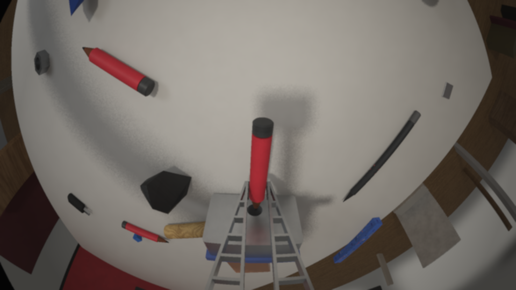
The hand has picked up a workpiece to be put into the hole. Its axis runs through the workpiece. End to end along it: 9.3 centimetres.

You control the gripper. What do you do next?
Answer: Swing the workpiece's tail end 2° left, pivoting on its leading end. Shift the workpiece 1.0 mm left and 3.4 mm to the far side. Then slide it straight in.
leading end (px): (255, 210)
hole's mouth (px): (254, 209)
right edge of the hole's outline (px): (262, 210)
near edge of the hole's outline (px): (254, 216)
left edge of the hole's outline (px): (247, 209)
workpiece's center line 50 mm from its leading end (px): (258, 171)
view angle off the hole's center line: 36°
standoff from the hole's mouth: 4.3 mm
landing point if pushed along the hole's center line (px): (255, 212)
